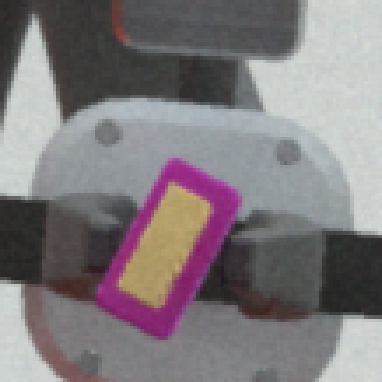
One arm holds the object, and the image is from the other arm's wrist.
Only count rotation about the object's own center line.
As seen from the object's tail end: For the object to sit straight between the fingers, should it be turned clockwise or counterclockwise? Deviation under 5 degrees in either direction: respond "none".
clockwise
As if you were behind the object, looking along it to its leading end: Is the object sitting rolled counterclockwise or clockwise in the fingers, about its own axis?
counterclockwise
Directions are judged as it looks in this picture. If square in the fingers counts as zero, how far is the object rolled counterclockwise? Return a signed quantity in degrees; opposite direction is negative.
-22.6
